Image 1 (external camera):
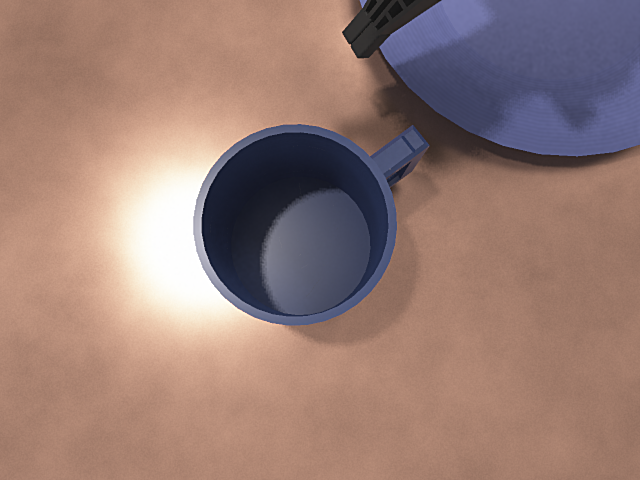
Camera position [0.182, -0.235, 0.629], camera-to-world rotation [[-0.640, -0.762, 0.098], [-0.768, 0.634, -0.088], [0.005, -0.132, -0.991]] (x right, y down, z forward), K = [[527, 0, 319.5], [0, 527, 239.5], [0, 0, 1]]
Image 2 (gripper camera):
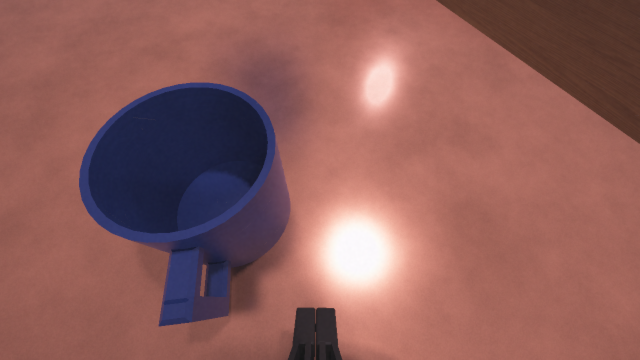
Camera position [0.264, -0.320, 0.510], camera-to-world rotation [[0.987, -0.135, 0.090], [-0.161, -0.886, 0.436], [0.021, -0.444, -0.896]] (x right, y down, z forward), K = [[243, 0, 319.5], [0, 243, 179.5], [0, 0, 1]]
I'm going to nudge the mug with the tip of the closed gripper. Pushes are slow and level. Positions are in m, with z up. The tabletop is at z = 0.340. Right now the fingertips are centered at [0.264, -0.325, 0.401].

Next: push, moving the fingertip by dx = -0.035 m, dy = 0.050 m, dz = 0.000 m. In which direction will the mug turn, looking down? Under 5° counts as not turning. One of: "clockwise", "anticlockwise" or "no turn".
no turn
